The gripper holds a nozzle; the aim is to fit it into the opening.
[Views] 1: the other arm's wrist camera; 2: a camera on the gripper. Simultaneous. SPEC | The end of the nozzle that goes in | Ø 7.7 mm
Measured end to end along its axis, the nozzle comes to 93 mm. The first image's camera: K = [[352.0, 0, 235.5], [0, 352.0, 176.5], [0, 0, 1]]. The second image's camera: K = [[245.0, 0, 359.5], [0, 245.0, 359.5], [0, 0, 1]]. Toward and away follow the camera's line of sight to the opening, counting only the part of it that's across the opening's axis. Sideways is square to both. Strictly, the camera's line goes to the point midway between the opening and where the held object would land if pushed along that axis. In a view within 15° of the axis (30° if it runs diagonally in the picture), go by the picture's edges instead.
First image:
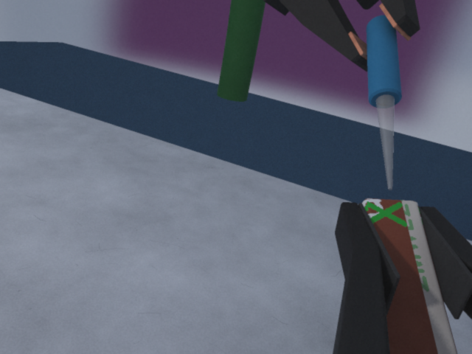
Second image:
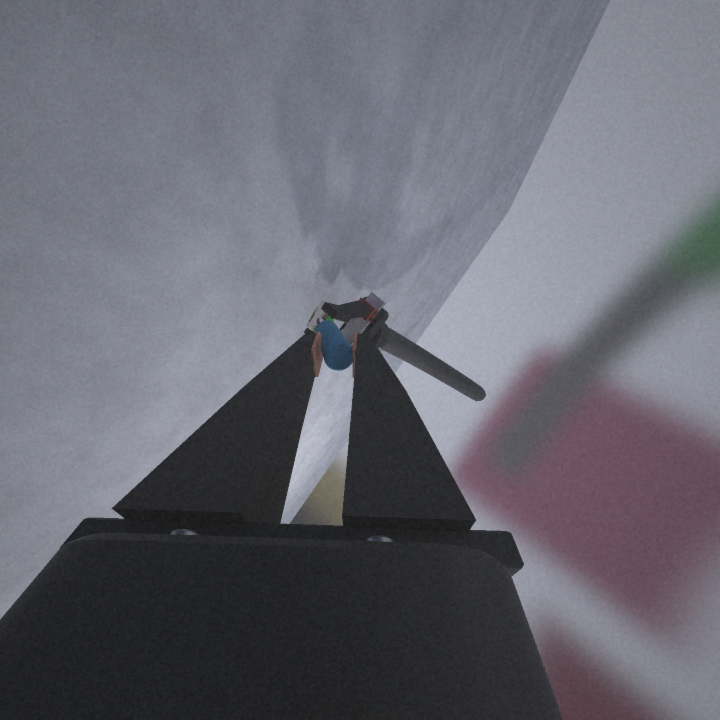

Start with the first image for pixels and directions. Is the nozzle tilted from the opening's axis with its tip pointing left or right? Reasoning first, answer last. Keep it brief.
Tip at (390, 189)
50 mm back along its center line: (384, 90)
If it were straight, that would be at (370, 99)
The difference has a component of 15.6 px right
At about 2.35 px/mm, that's 15.6 / 2.35 = 6.6 mm
Its rear end leans asin(6.6 / 50) = 8° that way, so its tip points left
Answer: left

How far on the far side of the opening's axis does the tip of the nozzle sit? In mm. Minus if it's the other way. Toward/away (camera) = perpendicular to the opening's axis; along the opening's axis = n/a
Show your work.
The first image: tip at (390, 189), opening at (386, 210)
The second image: tip at (320, 317), opening at (321, 322)
Let g be the gap along the axis, d the offset away from the first image's camera, and s the offset to the right in the first image
s ≈ 2.8 mm
In the first image it looks 8.1 mm out along the axis: 0.89 g - 0.45 d + 0.01 s = 8.1
In the second image it looks -1.8 mm across the axis (right is positive): -0.69 d + 0.72 s = -1.8
Solving: g = 11.9 mm, d = 5.5 mm
Answer: 5.5

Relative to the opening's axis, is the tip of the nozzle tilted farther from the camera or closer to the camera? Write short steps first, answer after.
Tip at (390, 189)
50 mm back along its center line: (384, 90)
If it were straight, that would be at (370, 99)
The difference has a component of 5.6 px closer to the camera
At about 1.51 px/mm, that's 5.6 / 1.51 = 3.7 mm
Its rear end leans asin(3.7 / 50) = 4° that way, so its tip points farther from the camera
Answer: farther
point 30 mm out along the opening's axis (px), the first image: (373, 146)
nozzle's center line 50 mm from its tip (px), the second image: (328, 333)
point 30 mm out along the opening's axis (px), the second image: (319, 330)
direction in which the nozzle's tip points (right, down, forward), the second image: [-0.24, -0.35, 0.91]
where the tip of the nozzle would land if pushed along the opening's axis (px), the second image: (321, 314)
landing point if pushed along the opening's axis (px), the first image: (396, 216)
